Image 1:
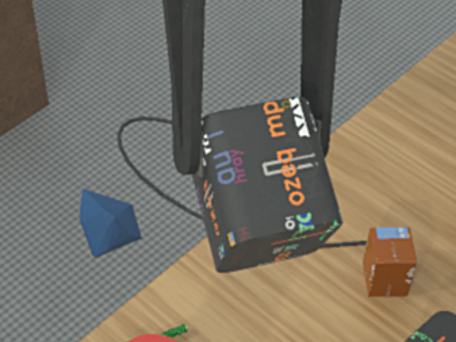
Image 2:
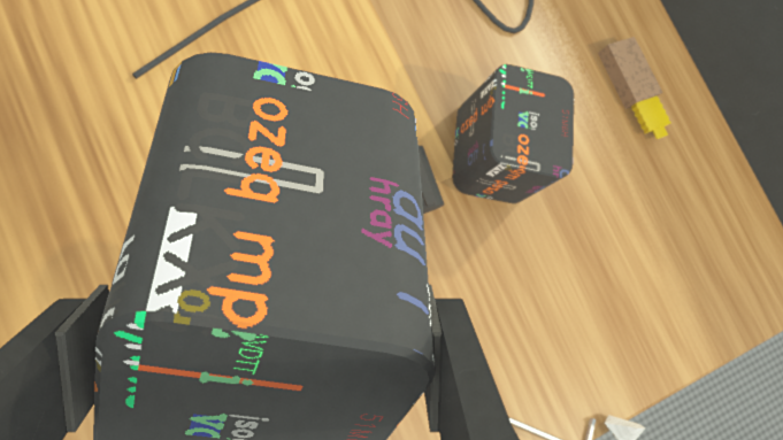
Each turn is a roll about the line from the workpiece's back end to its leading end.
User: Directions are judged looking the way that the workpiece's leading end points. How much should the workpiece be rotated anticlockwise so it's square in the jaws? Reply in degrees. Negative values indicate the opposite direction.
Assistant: 16
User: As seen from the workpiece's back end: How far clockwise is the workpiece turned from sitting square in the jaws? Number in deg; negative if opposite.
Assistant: 16
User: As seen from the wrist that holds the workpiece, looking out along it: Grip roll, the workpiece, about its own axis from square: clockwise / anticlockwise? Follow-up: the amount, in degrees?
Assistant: Clockwise, 16°
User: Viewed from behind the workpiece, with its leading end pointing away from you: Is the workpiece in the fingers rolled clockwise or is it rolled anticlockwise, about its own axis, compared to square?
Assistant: Clockwise
